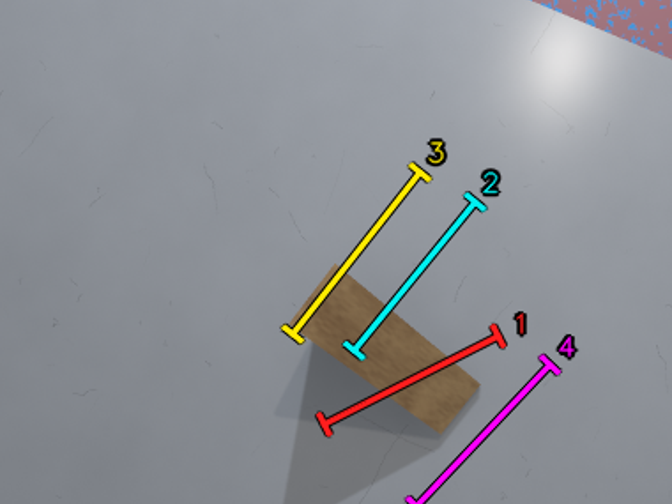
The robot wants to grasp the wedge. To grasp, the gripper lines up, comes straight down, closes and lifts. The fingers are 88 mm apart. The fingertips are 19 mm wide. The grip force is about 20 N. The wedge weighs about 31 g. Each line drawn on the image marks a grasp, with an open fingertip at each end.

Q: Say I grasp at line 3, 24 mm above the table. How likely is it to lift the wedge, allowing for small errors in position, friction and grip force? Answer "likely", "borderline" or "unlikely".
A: likely
